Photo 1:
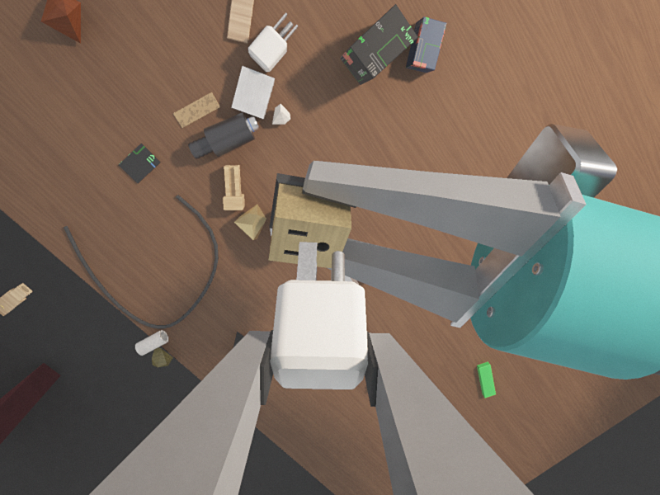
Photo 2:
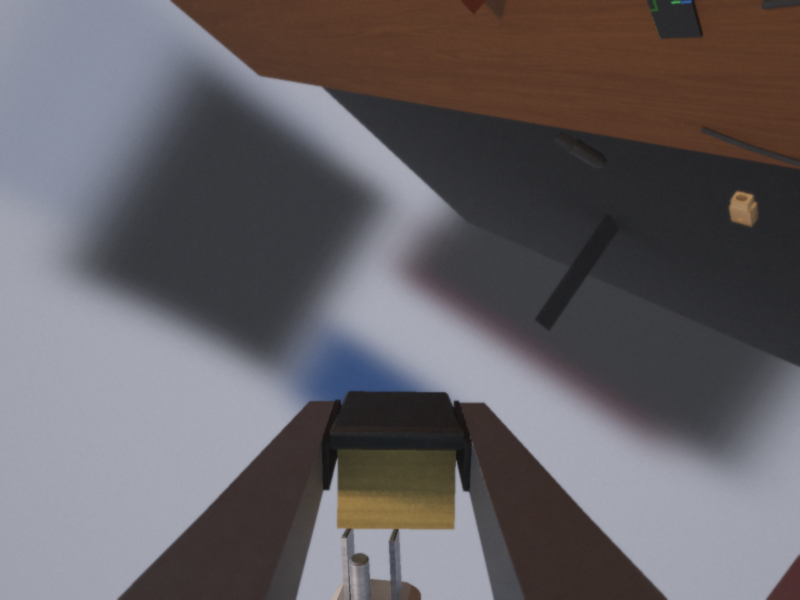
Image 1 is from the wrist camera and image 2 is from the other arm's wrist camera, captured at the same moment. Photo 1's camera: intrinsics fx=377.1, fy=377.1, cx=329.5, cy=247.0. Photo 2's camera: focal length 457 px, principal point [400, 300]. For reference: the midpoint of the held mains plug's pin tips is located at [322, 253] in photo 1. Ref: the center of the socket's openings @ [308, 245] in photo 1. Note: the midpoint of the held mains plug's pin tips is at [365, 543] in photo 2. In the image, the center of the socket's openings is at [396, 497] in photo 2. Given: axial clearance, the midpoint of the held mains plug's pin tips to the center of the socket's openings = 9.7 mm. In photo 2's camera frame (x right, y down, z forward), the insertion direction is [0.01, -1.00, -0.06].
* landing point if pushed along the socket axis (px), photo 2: [365, 505]
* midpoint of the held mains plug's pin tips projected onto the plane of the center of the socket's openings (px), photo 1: [322, 234]
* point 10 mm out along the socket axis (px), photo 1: [307, 264]
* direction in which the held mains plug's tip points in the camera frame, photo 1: [0.01, -0.80, 0.60]

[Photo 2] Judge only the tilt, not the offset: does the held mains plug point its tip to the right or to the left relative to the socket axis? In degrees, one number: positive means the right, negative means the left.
-3
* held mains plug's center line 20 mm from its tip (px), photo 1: [320, 300]
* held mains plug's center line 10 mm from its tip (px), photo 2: [367, 581]
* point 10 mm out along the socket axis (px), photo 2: [395, 534]

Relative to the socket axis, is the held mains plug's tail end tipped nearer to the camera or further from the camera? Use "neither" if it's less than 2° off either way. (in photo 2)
neither

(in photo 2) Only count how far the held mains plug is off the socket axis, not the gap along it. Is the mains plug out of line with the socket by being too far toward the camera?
Yes

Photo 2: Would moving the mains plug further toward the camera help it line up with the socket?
No
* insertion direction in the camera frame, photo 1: [-0.01, -0.77, 0.64]

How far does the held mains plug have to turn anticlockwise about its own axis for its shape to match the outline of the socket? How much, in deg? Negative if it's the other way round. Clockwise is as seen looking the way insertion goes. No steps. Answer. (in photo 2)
-11

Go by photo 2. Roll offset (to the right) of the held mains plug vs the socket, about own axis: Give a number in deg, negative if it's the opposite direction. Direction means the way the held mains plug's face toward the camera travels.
-11

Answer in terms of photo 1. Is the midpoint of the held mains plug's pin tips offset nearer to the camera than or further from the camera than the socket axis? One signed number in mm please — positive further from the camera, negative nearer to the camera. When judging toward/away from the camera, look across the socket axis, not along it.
-6.8
